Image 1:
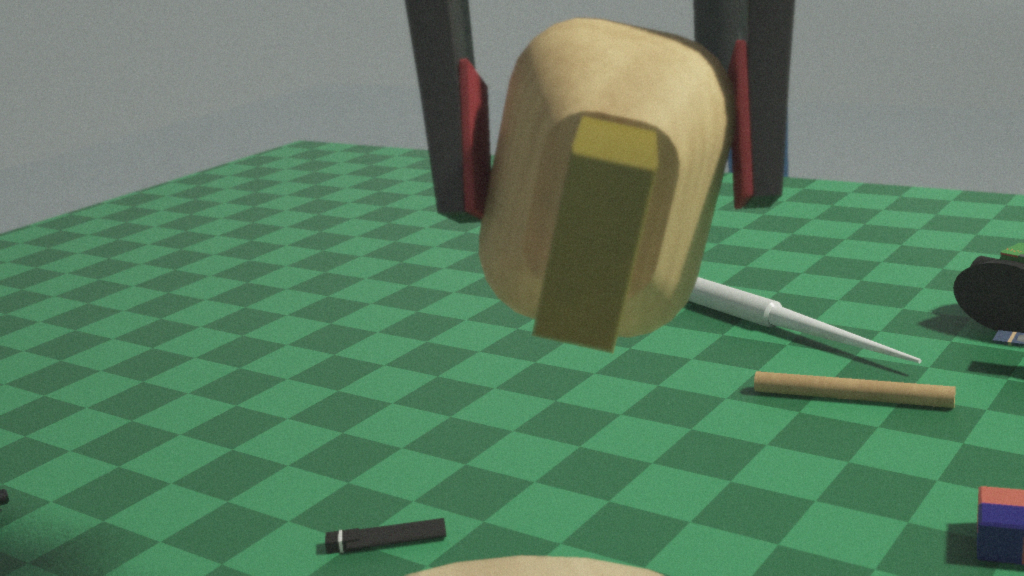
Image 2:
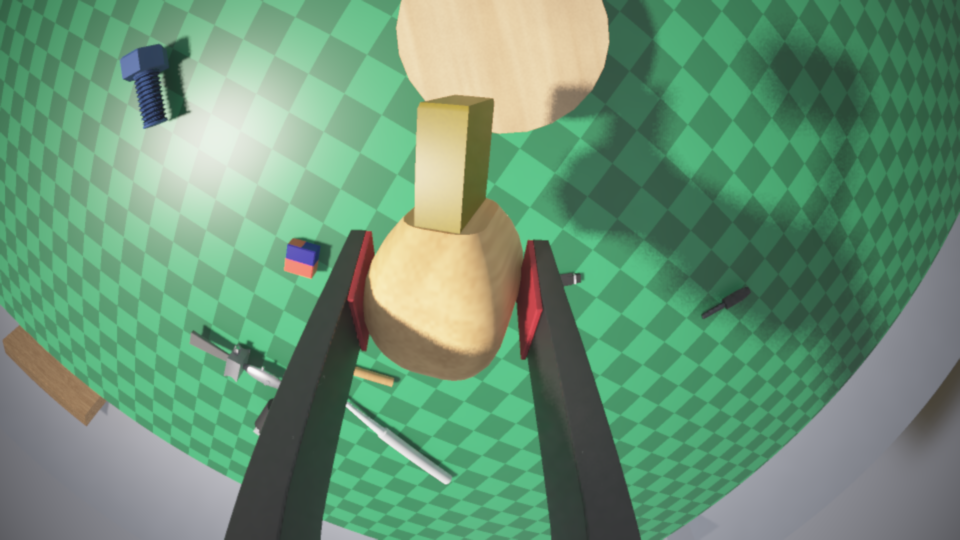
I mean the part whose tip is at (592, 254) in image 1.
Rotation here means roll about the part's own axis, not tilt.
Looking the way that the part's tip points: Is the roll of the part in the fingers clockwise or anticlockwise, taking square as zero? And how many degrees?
16° anticlockwise

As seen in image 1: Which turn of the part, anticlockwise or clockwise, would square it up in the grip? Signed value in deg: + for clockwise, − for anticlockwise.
-16

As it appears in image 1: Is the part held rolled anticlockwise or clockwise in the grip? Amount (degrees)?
16° clockwise

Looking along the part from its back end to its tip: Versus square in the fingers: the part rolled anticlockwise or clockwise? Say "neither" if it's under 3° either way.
Anticlockwise
